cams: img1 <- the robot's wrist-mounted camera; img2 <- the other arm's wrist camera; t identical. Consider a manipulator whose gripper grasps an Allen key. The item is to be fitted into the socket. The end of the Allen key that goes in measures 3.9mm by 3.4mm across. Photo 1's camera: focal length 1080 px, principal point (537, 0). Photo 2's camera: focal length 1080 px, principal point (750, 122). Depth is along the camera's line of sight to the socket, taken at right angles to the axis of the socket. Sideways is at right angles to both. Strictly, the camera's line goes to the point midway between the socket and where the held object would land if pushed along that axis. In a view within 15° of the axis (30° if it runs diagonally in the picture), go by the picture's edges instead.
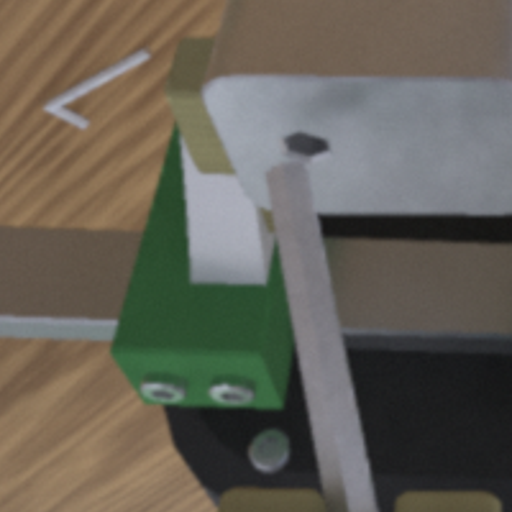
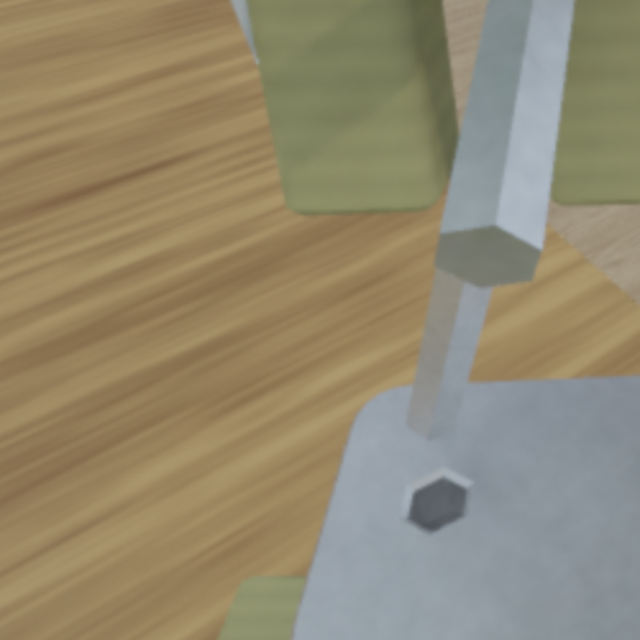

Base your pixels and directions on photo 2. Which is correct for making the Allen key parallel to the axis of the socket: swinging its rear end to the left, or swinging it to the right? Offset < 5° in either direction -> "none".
Left

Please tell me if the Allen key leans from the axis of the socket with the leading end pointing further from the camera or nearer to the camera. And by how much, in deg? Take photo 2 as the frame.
Further, 18°

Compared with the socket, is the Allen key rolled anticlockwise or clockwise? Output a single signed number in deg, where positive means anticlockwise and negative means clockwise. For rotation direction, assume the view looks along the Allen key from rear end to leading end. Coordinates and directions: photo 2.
0

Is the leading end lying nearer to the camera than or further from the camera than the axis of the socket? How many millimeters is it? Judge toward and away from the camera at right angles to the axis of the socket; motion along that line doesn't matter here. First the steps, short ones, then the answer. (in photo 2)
Photo 2: leading end at (431, 416), socket at (436, 500)
Photo 1: leading end at (286, 169), socket at (305, 148)
Let g be the gap along the axis, d the offset away from photo 2's camera, and s the offset to the right in photo 2
s ≈ 1.2 mm
In photo 2 it looks 5.5 mm out along the axis: 0.6 g + 0.8 d - 0.01 s = 5.5
In photo 1 it looks 2.0 mm out along the axis: 0.86 g - 0.41 d - 0.32 s = 2.0
Solving: g = 4.5 mm, d = 3.5 mm
Answer: Further, 3.5 mm

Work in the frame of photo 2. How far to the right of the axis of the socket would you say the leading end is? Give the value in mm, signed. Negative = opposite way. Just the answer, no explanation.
1.2

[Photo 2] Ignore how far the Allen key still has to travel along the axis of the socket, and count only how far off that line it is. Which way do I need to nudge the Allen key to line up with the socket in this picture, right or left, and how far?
Left, 1.2 mm
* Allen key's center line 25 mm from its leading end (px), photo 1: (344, 468)
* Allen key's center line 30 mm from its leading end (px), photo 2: (491, 157)
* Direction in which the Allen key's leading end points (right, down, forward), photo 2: [-0.31, 0.64, 0.70]
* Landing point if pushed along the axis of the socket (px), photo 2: (442, 455)
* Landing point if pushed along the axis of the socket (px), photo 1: (294, 125)

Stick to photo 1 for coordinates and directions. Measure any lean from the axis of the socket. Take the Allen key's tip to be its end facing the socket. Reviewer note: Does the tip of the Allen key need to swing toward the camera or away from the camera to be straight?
The tip needs to swing 6° away from the camera.
